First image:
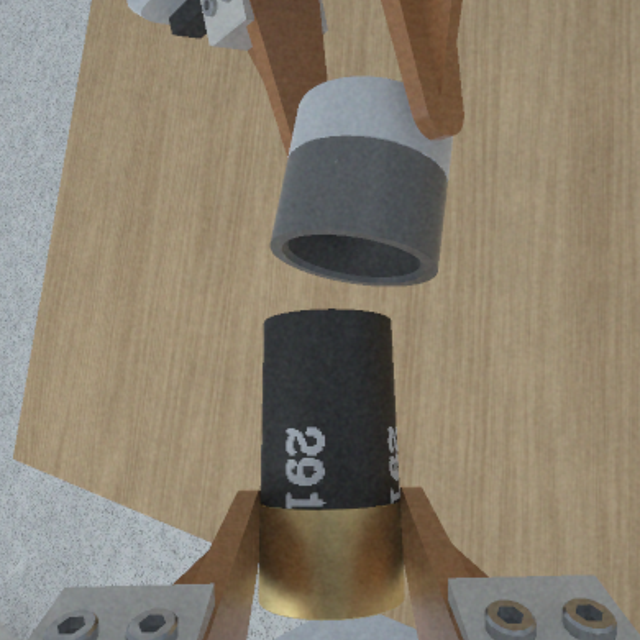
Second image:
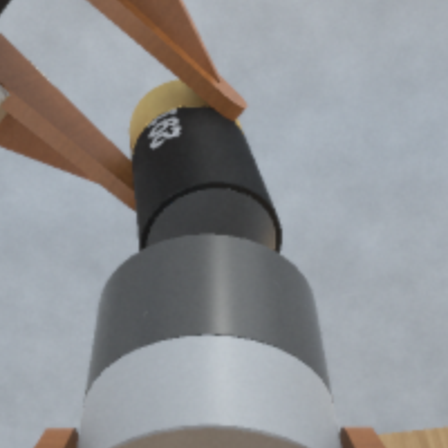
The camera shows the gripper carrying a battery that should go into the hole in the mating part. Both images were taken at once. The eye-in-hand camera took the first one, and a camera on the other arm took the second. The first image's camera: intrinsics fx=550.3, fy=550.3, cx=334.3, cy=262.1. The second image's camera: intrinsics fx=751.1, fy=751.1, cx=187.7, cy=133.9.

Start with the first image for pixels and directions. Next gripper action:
Tilt the battery's rear end 10 degrees to the left, pivoting on its tip. Move the battery 3 mm to the right and 1 mm further from the camera. Then push it straight in.
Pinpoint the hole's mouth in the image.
(352, 261)
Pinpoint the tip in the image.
(327, 321)
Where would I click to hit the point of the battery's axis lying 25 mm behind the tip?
(329, 450)
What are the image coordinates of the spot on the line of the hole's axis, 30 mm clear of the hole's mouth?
(330, 403)
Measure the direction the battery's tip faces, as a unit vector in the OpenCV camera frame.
[-0.02, -0.95, 0.30]
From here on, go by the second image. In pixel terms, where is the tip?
(211, 245)
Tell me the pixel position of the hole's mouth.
(206, 317)
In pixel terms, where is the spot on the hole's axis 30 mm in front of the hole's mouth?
(205, 204)
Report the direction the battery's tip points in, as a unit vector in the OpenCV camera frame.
[0.11, 0.43, -0.90]
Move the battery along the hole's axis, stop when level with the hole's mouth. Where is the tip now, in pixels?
(213, 302)
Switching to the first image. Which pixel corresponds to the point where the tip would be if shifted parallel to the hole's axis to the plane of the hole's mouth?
(338, 257)
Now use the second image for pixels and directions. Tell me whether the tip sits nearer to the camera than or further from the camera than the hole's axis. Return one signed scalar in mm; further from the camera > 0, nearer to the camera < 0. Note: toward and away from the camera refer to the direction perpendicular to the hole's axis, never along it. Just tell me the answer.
-3
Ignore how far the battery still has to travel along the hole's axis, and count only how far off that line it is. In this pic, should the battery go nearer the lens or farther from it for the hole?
Farther
